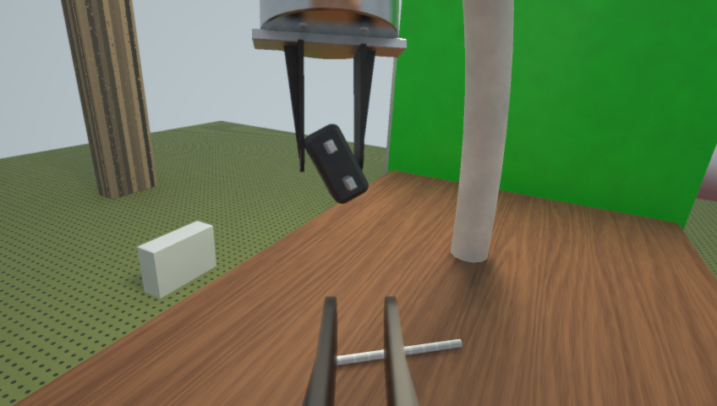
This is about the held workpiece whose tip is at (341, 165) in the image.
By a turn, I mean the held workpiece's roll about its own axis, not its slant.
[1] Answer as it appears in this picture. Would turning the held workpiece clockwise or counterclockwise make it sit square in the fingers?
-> clockwise
